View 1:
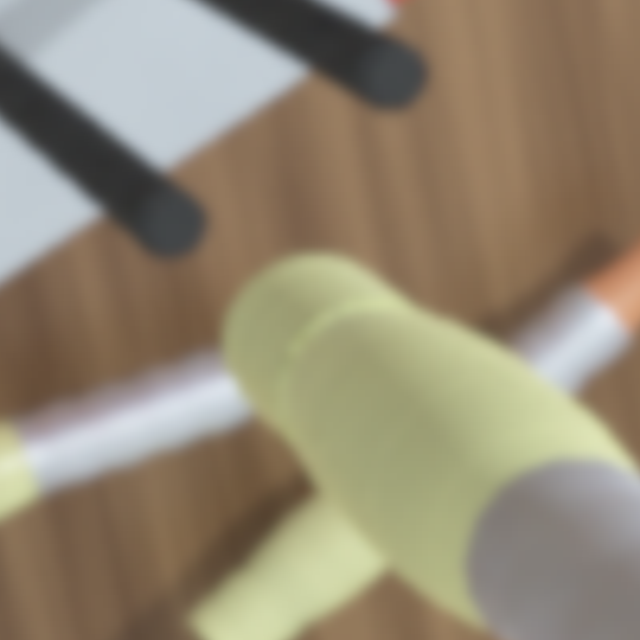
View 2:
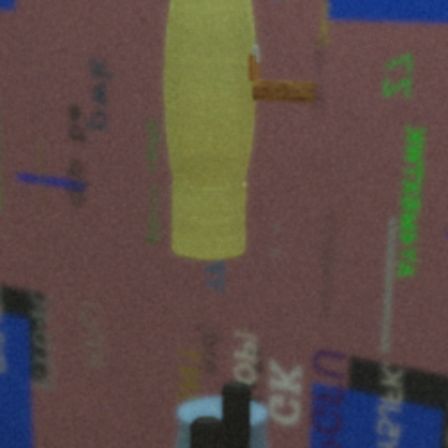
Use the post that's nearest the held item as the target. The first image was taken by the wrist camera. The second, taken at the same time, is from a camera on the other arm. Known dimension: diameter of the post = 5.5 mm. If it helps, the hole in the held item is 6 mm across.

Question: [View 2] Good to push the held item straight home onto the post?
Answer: Yes. It's lined up and straight, so push it straight on.
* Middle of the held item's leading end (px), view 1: x=306, y=338
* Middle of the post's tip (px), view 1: x=174, y=227
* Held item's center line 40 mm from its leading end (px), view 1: x=566, y=555
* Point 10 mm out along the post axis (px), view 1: x=217, y=263
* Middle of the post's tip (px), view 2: x=207, y=419
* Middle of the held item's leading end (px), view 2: x=208, y=252
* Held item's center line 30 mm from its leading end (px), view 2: x=210, y=56
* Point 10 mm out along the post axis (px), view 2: x=207, y=362
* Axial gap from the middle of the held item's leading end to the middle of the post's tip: 28.2 mm
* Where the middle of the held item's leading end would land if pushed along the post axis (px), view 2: x=207, y=419
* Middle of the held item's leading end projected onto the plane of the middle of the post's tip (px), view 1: x=174, y=227
